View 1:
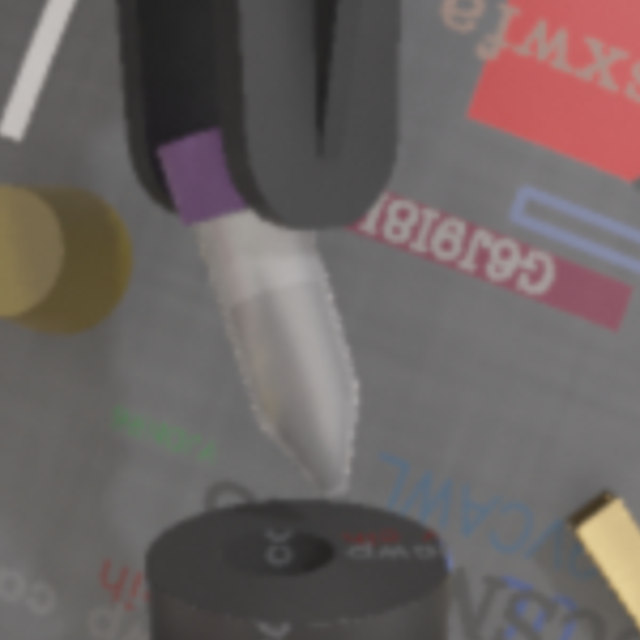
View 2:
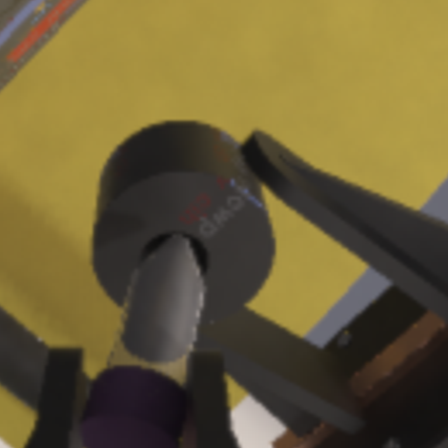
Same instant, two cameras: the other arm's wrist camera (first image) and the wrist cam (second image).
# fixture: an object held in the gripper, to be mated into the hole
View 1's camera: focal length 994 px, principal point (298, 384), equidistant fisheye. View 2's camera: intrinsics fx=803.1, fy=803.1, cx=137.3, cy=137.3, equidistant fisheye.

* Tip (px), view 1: (334, 490)
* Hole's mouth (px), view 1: (278, 552)
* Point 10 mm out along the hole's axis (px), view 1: (277, 476)
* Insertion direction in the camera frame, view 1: [0.00, 0.97, 0.24]
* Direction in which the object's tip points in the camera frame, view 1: [0.29, 0.93, 0.23]
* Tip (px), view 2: (179, 240)
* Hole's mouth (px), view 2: (174, 261)
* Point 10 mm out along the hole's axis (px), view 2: (175, 289)
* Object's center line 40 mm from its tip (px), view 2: (136, 408)
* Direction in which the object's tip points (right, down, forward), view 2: [0.20, -0.58, 0.79]
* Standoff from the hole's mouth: 6.2 mm
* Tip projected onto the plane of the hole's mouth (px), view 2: (178, 224)
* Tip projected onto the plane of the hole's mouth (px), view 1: (333, 535)
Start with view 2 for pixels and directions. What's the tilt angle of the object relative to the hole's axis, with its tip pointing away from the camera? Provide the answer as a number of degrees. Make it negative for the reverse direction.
-12
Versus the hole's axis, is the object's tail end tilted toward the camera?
No
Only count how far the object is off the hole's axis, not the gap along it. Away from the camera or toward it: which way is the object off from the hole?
toward
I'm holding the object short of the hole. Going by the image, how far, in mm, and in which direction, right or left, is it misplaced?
1.2 mm, right
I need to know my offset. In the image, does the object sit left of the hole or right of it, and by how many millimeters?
Right of it, 1.2 mm
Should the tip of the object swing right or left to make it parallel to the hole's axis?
Left
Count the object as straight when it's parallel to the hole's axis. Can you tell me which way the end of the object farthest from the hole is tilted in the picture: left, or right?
Left
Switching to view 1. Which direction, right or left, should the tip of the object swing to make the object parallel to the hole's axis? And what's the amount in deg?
Left, 17 degrees
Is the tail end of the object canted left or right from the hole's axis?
Left
